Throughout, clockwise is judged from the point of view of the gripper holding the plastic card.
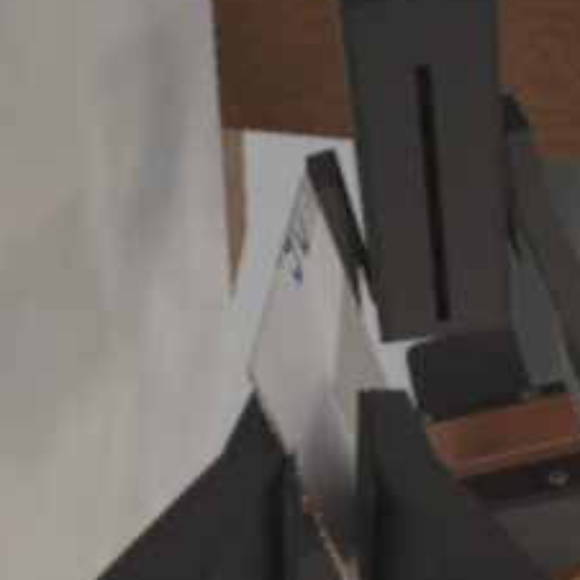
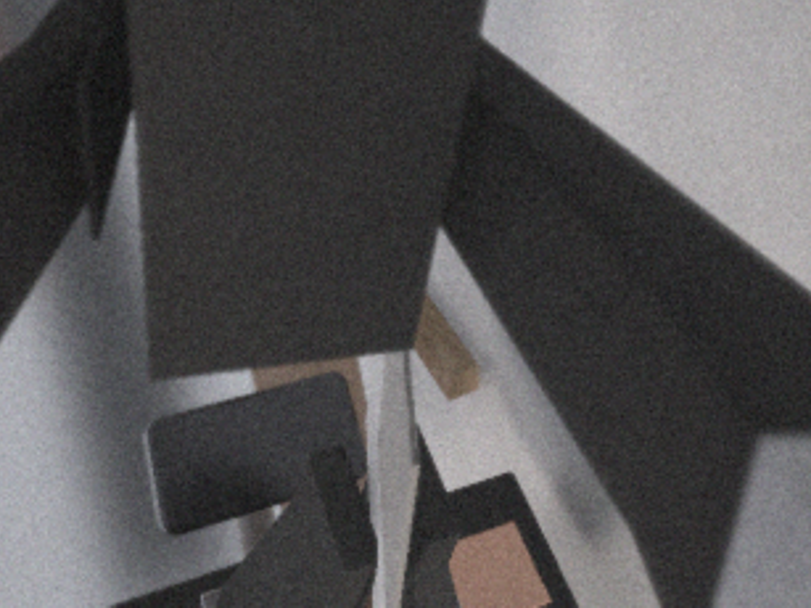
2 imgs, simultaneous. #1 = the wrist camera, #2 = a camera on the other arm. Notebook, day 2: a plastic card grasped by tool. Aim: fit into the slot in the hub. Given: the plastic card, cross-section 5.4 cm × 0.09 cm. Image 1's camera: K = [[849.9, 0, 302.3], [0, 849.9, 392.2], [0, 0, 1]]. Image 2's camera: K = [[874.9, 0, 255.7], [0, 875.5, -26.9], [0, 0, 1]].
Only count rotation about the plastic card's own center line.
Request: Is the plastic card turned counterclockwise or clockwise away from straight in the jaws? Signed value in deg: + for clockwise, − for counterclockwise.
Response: -21
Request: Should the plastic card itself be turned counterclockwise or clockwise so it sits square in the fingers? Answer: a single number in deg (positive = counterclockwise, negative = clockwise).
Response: -21
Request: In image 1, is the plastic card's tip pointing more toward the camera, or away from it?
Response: away
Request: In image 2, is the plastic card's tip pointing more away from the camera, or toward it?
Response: toward
